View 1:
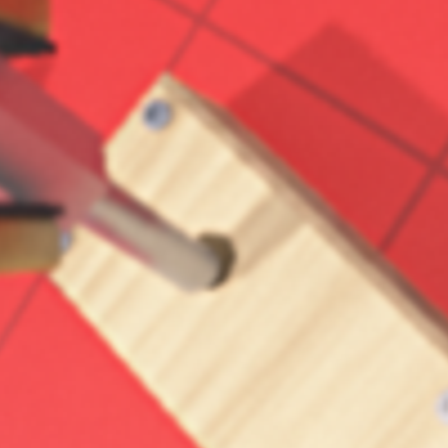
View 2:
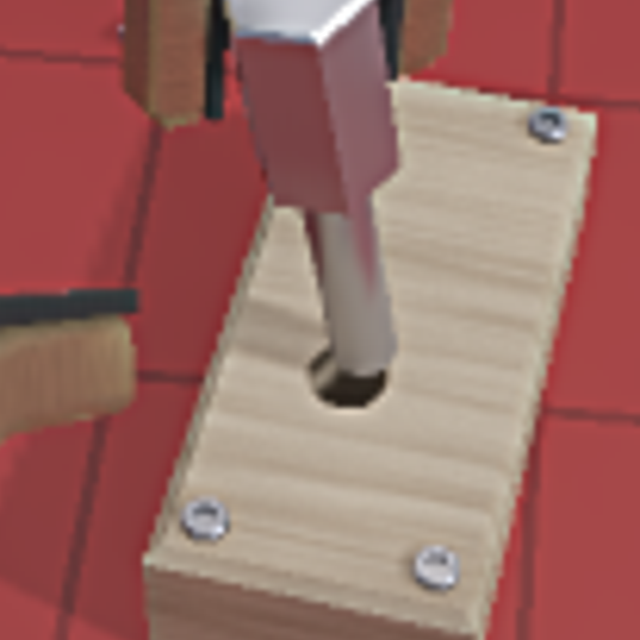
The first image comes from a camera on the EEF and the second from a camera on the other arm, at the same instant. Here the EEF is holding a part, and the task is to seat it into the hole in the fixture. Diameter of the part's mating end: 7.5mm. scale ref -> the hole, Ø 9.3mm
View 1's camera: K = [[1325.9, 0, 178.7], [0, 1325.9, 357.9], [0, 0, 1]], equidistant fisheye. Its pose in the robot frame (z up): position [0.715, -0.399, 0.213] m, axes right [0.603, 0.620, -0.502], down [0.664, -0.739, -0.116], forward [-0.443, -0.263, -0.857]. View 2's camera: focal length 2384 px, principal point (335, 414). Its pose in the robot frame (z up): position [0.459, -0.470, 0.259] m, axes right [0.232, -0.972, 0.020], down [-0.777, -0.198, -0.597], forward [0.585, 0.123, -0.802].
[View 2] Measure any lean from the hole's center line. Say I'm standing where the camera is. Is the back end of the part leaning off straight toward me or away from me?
Toward
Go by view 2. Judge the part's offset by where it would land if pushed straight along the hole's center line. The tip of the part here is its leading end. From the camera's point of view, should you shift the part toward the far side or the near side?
The near side
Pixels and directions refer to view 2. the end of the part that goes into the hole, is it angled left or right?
right
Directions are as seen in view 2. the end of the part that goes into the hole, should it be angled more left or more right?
left
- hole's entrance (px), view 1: (209, 260)
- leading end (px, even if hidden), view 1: (198, 272)
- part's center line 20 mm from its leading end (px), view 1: (126, 223)
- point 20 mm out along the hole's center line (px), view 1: (137, 234)
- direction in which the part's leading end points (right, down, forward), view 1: [0.49, 0.28, 0.83]
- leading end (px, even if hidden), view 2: (365, 351)
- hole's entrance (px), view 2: (347, 376)
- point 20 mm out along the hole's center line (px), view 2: (352, 260)
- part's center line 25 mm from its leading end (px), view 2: (339, 219)
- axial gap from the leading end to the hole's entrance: 3.0 mm
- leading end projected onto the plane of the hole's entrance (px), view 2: (364, 368)
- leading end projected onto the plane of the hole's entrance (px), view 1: (208, 275)
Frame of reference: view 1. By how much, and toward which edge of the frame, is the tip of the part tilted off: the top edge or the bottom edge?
9° toward the bottom edge
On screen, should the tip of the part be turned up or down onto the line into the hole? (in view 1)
up
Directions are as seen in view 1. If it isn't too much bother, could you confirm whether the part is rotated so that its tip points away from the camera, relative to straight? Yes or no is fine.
No
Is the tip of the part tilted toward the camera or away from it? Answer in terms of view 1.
toward
